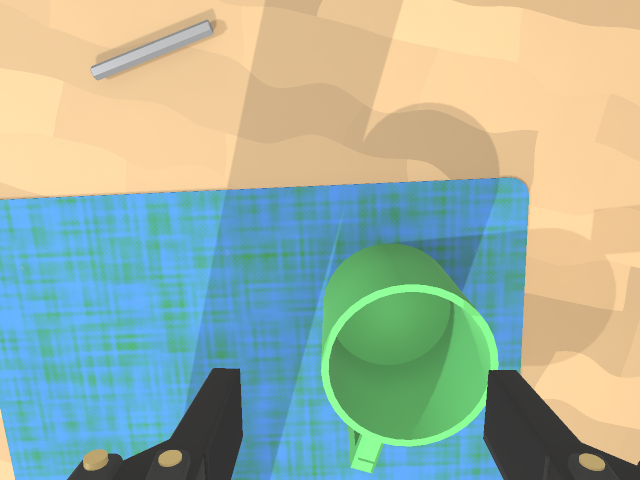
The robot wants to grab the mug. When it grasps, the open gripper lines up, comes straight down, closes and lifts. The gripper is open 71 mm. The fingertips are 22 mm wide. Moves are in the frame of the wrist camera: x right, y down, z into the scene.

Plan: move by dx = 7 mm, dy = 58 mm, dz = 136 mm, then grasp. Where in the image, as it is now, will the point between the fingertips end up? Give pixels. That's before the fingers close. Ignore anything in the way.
[353, 425]

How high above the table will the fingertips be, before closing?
38 mm

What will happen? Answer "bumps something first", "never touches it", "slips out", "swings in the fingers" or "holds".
holds

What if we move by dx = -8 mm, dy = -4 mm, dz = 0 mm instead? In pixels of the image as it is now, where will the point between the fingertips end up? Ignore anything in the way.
[335, 388]

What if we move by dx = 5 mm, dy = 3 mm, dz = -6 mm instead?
[383, 423]
